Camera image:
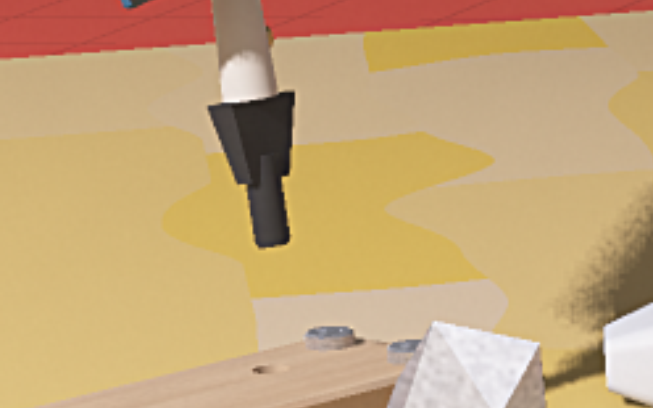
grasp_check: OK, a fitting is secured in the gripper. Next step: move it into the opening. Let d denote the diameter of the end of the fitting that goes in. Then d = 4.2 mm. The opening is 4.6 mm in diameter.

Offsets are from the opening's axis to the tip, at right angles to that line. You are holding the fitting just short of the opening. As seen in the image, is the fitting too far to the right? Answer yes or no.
Yes
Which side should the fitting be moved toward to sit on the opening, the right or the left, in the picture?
left
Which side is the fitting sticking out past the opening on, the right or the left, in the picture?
right
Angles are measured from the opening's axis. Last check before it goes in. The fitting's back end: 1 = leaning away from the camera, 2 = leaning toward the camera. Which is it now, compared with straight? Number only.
1
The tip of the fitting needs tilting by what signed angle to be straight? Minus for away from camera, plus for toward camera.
-5°
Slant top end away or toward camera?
toward
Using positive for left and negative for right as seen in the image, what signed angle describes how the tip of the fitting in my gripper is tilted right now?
-5°
